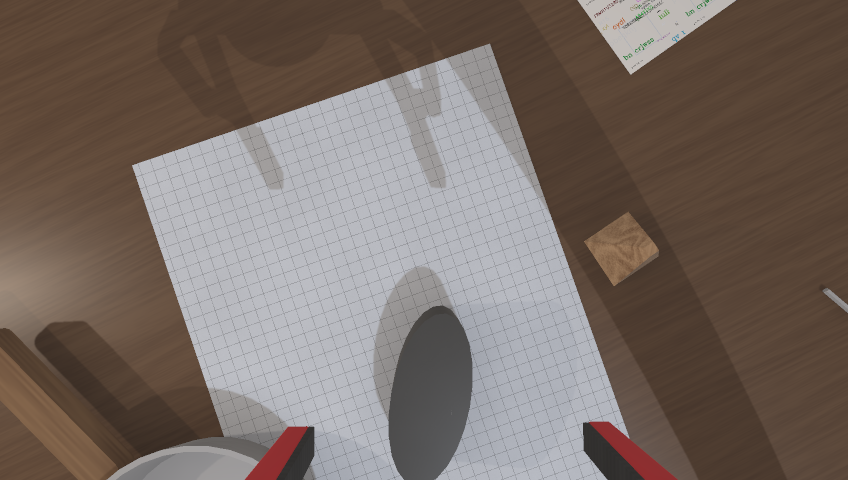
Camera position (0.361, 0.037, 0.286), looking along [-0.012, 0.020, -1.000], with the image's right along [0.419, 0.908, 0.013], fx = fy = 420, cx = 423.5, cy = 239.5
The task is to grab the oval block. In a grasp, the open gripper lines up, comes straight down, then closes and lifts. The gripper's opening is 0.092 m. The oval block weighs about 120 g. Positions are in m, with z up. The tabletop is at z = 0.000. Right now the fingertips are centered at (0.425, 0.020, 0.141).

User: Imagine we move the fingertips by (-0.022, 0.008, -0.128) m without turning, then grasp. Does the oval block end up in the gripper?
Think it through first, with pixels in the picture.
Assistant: Open fingertips: (360, 313) and (502, 311)
Their height above the table: 0.013 m
Way in: clear.
The fingers overlap it by 0.022 m from their tips.
They meet a corner or a slope.
That's too steep for friction to hold.
Answer: No.

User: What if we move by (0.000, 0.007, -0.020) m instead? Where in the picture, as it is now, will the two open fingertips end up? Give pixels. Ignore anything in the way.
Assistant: (343, 409) and (578, 405)

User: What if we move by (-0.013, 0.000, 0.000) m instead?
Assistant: (299, 406) and (567, 402)

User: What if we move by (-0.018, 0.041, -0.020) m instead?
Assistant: (404, 330) and (637, 327)

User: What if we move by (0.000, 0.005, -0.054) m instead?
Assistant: (352, 383) and (546, 380)
